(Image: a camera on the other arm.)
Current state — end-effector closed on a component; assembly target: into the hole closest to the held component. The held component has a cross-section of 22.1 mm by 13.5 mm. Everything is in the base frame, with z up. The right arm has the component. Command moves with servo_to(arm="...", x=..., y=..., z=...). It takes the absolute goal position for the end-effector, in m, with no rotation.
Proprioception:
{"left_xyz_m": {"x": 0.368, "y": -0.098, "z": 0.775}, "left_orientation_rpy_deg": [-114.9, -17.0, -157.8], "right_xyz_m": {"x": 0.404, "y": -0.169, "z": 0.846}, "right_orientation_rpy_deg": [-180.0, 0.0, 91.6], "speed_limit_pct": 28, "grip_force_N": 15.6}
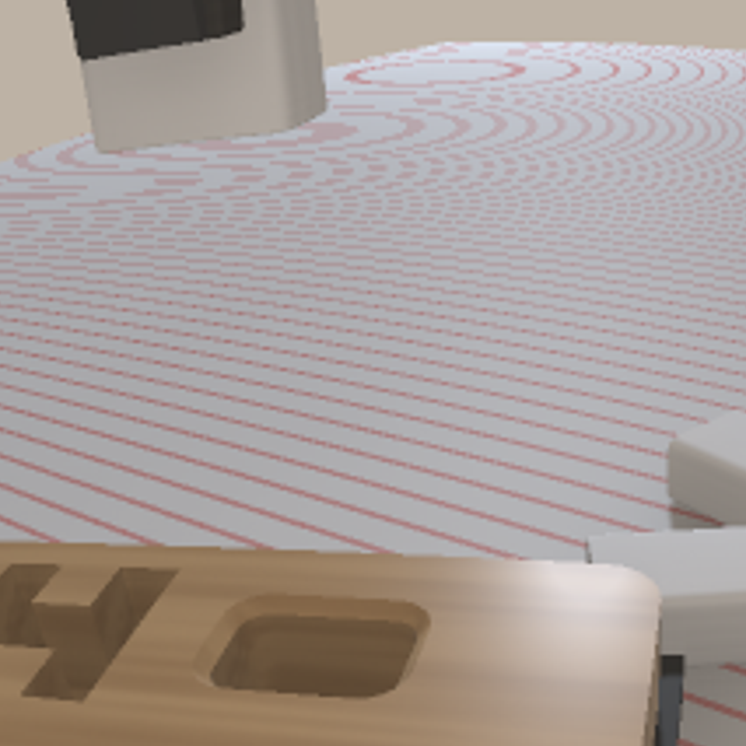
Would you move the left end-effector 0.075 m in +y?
servo_to(arm="left", x=0.368, y=-0.023, z=0.775)
